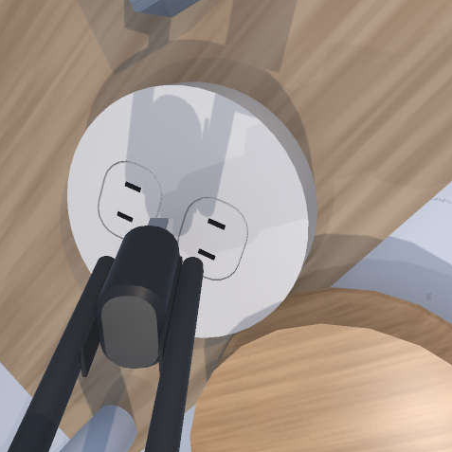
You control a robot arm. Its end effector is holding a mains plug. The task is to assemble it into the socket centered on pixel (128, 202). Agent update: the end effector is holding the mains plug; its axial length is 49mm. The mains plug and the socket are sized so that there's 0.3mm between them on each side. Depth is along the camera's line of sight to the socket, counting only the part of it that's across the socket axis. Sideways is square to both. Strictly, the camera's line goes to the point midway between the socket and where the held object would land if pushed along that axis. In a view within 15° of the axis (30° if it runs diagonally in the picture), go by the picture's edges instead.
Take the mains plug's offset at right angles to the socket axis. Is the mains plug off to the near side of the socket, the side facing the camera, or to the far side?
near

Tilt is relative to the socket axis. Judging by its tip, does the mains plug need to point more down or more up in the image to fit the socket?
down

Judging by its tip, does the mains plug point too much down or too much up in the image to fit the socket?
up

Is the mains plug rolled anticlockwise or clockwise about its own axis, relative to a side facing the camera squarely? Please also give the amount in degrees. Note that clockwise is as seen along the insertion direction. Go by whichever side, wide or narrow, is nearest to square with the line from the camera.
17° anticlockwise

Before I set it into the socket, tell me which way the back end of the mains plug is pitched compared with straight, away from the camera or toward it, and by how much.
Toward the camera by 8°

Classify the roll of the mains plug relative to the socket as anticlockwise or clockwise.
anticlockwise

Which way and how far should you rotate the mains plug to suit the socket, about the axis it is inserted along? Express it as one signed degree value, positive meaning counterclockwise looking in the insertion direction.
-16°

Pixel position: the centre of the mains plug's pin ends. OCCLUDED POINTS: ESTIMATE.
(160, 234)

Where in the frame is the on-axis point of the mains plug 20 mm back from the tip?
(150, 268)

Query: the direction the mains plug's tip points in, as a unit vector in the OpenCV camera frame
[0.00, -0.38, 0.93]

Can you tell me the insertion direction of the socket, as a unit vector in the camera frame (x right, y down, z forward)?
[0.30, -0.18, 0.94]

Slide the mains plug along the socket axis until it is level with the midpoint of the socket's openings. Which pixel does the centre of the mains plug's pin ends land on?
(167, 229)
